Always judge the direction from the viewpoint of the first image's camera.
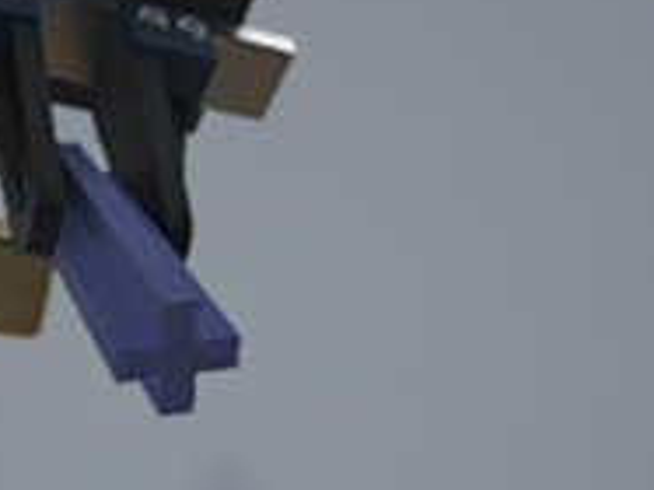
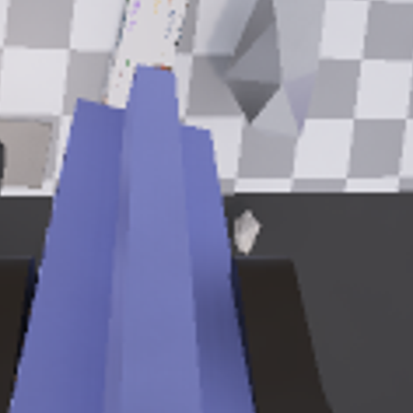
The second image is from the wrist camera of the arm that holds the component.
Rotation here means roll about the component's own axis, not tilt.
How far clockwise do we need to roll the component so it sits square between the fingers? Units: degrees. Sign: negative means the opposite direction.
14
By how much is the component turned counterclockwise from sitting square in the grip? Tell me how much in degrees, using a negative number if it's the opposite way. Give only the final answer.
14
